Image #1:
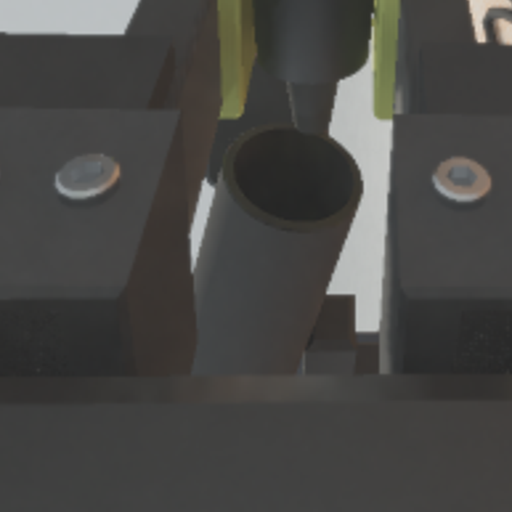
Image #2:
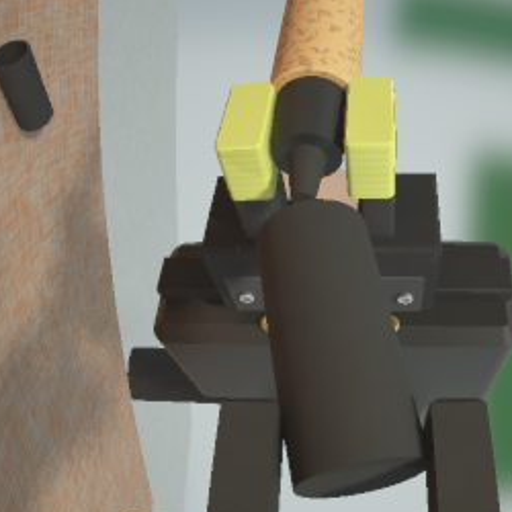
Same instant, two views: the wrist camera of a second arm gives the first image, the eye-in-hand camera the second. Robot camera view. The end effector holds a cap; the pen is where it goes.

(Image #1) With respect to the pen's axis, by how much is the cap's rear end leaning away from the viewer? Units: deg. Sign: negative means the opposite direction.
7.3
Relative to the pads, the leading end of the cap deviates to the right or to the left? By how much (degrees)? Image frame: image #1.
right, 11.6 degrees
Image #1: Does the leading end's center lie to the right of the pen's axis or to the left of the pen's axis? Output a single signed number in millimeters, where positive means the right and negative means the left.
-2.3
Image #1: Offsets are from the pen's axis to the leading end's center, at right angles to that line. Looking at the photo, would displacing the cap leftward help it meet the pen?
No
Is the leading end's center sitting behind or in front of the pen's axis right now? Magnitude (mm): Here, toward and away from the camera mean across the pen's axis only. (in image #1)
behind, 1.3 mm
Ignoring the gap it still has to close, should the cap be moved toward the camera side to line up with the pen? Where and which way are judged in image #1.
Yes
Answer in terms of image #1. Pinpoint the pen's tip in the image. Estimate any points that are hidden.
(312, 123)
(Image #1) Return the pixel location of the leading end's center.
(294, 172)
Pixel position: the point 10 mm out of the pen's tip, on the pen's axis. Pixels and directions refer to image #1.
(311, 185)
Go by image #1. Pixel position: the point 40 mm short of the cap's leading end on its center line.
(235, 357)
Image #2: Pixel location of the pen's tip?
(302, 200)
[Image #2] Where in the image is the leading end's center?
(311, 236)
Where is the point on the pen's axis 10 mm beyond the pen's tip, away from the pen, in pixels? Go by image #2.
(298, 245)
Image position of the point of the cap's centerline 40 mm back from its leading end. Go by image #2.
(357, 456)
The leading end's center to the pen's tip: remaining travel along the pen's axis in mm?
8.8 mm
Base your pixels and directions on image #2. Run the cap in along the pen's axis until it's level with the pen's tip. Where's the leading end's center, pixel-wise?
(314, 196)
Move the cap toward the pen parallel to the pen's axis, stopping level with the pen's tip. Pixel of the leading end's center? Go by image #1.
(294, 117)
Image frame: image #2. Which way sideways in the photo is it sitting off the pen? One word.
right
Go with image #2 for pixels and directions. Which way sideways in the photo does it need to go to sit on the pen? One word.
left
